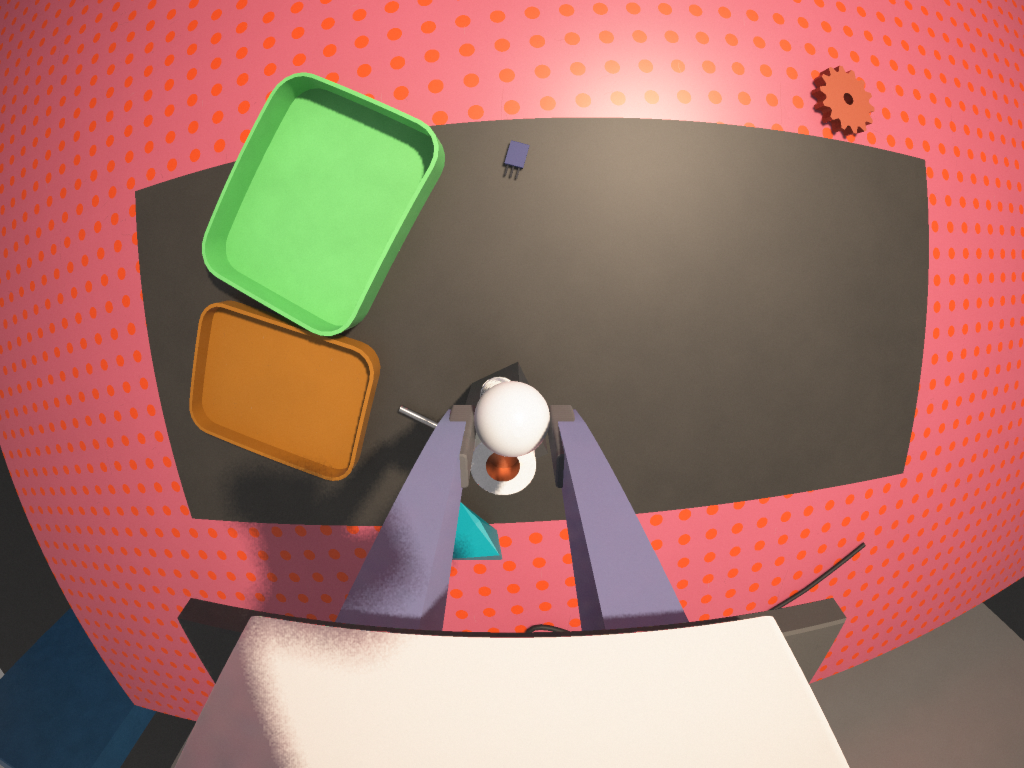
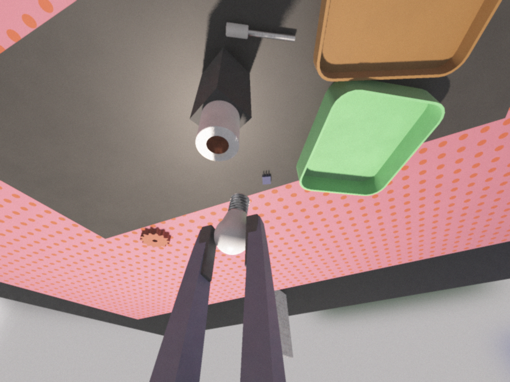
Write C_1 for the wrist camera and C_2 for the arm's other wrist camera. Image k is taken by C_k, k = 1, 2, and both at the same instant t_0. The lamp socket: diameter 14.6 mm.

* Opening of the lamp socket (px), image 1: x=502, y=466
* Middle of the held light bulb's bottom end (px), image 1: x=498, y=394
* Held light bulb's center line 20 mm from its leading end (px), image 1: x=507, y=410
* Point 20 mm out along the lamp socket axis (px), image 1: x=502, y=487
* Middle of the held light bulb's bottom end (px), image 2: x=240, y=198
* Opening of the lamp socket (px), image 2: x=217, y=145
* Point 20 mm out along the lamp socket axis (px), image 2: x=215, y=166
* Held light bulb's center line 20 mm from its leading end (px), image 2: x=235, y=222
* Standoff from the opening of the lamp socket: 17.0 mm
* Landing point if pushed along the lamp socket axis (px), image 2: x=240, y=181
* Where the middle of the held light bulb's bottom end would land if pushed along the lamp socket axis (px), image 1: x=499, y=382
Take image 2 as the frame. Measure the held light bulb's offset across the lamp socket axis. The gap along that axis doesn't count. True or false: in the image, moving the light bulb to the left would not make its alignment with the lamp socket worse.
True
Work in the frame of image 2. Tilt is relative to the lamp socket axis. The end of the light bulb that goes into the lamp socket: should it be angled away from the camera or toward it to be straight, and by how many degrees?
Away from the camera, 5°
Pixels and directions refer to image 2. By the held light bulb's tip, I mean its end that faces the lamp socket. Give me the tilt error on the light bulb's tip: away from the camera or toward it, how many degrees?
Toward the camera, 5°
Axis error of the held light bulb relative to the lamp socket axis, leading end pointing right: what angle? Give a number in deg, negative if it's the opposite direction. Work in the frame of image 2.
+9
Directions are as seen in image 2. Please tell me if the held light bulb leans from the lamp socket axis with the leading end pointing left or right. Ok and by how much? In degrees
9° right
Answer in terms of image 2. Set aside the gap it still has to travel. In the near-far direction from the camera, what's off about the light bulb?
It's too far from the camera.
